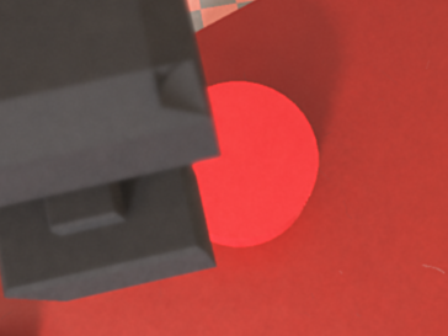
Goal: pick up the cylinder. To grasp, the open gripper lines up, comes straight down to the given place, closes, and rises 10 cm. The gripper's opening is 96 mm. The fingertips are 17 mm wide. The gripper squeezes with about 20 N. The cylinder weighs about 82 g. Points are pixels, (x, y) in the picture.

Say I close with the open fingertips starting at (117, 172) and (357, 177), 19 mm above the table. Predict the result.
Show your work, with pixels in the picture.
Way in: clear.
The fingers overlap it by 11 mm from their tips.
Width at the pads: 60 mm
Once gripped, the pads press on it head-on.
Weight: about 82 g
Center of mass: (238, 167), 4 mm horizontally from the middle of where it's gripped
The pads can hold that.
Answer: It's held firmly, and lifts cleanly.
